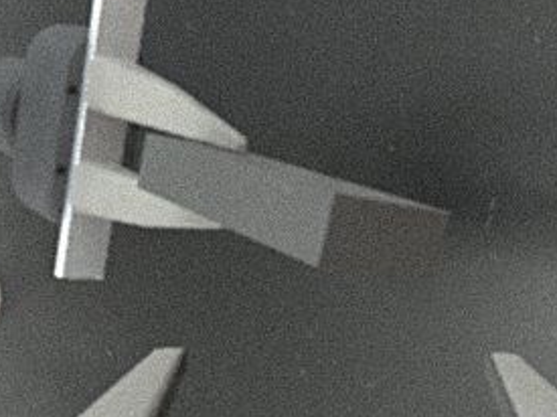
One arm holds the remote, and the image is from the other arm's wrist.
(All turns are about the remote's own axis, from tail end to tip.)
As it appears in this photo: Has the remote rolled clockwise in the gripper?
yes
